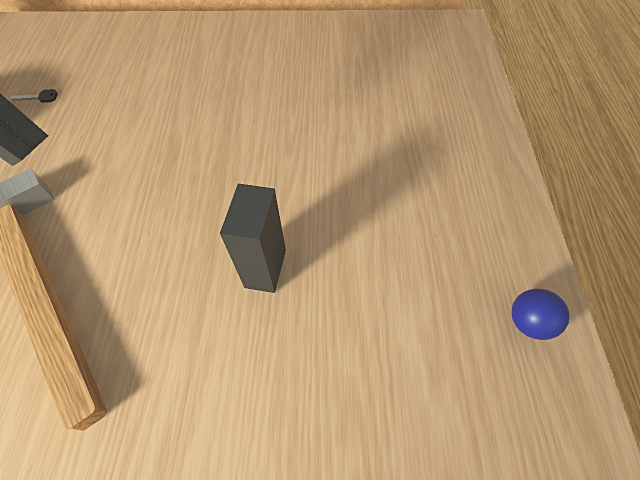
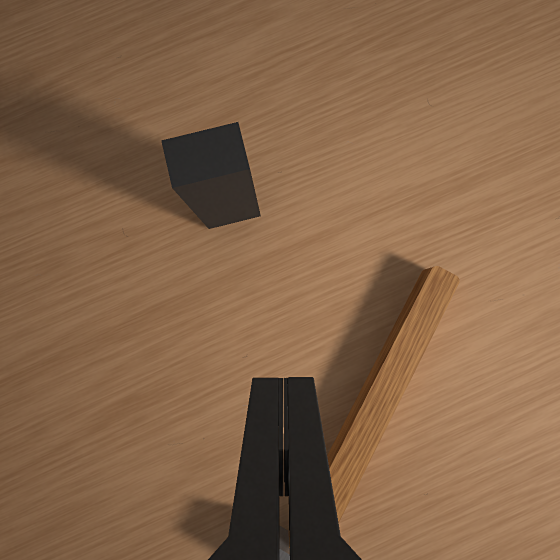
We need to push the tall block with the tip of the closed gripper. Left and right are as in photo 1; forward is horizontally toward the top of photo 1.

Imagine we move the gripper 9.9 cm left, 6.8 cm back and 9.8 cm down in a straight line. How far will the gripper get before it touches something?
All the way
